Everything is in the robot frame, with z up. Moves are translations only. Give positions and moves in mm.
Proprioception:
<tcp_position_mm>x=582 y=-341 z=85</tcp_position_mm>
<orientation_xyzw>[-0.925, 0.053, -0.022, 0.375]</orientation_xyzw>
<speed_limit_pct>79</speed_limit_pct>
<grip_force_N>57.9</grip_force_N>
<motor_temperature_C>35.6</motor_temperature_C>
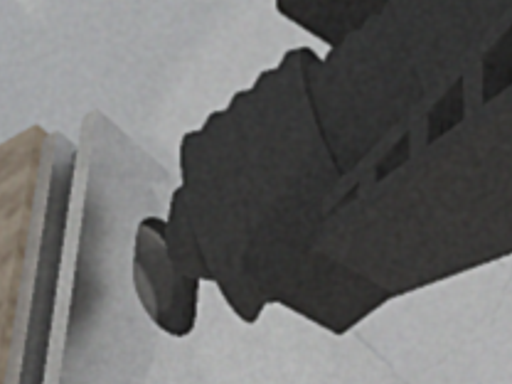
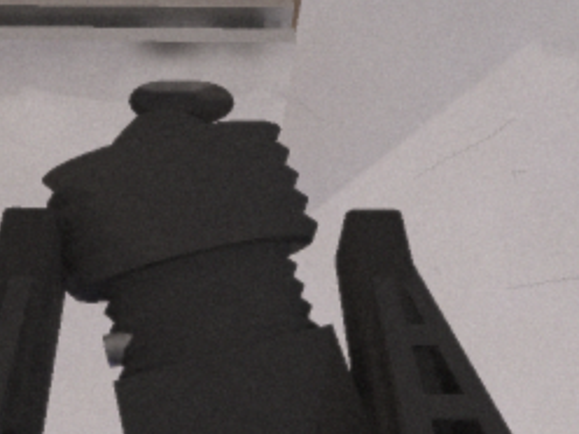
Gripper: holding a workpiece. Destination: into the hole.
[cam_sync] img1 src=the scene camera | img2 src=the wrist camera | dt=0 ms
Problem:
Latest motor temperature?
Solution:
35.6 C

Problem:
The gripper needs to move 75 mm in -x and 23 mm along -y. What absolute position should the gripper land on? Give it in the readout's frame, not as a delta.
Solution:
x=507 y=-364 z=85
